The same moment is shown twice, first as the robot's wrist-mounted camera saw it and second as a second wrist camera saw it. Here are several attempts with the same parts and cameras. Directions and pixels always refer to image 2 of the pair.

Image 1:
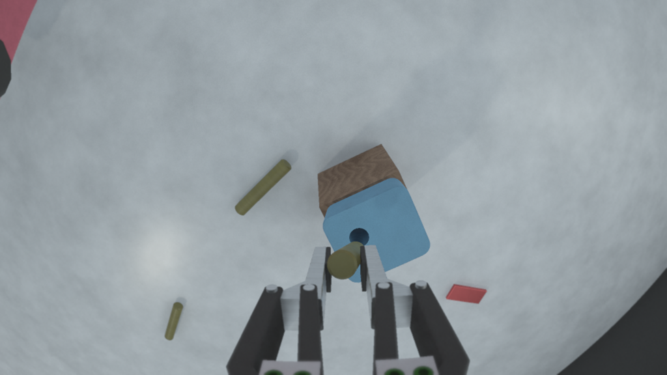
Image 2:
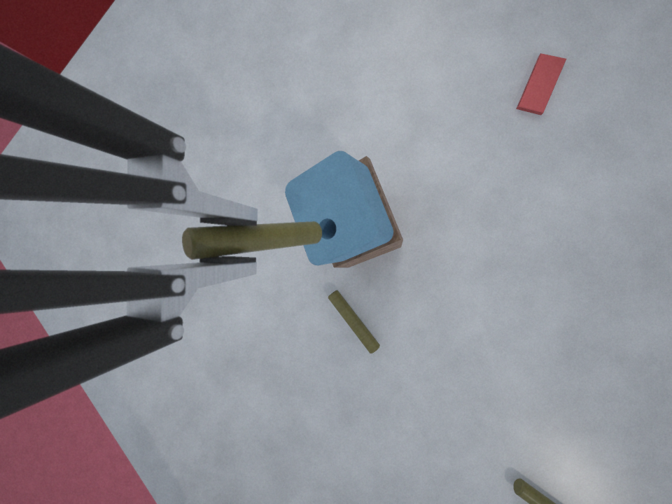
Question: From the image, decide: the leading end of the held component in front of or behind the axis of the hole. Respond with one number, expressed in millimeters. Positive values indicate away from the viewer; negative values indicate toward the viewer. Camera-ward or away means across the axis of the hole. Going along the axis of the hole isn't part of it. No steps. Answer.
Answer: -3.3

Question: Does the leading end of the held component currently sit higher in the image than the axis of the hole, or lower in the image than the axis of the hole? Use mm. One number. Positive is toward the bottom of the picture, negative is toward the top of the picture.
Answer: 2.6

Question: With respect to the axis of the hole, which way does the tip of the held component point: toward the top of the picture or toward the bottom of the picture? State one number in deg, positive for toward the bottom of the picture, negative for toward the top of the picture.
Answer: -5
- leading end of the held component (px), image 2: (315, 232)

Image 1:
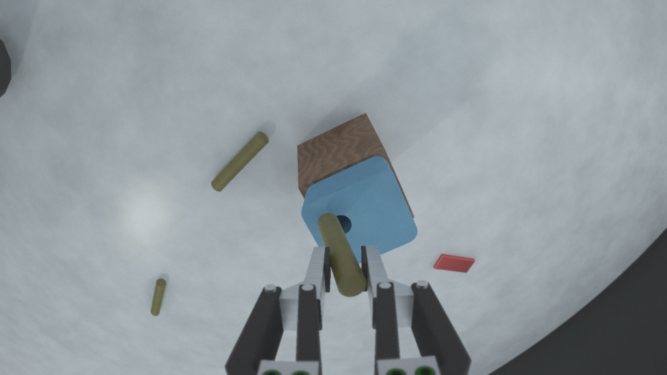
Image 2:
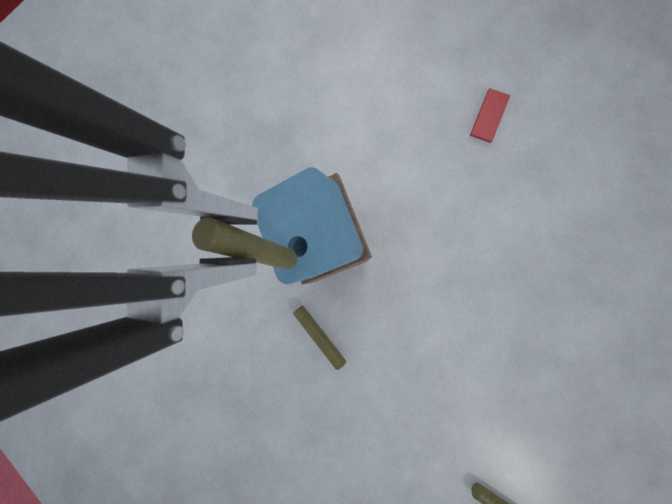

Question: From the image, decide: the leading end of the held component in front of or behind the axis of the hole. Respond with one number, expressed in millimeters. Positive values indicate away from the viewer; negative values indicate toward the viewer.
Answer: 5.1

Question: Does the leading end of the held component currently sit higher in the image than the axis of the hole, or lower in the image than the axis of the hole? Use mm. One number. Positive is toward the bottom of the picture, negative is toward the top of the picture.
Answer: 7.9

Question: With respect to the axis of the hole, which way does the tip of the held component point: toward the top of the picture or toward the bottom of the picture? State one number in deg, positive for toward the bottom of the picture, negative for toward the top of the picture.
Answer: 11
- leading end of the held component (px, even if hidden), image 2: (288, 259)

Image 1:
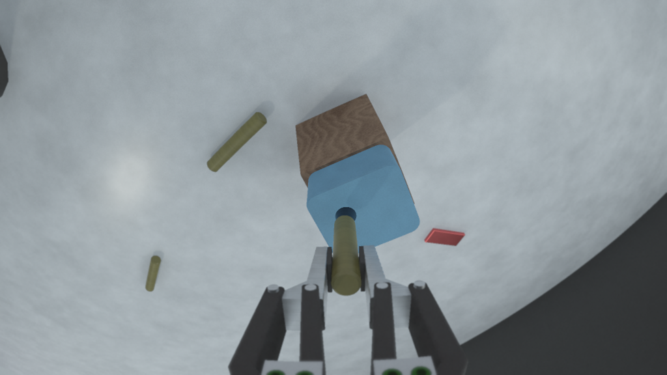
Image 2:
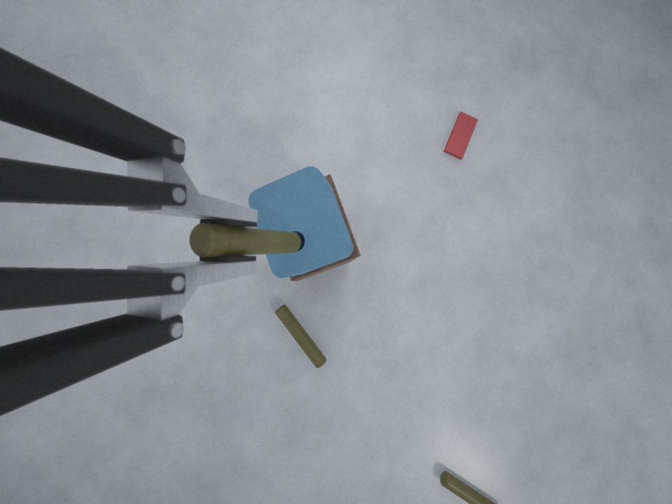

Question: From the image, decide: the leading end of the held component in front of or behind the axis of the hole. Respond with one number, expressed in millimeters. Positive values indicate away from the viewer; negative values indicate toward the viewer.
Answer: -1.5

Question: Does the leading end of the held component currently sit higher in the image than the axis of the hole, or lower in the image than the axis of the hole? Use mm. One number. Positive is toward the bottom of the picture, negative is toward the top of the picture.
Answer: 1.0

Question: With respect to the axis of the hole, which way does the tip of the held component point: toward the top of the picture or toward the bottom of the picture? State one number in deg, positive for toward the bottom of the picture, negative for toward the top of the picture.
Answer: -4
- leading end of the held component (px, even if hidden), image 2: (292, 242)
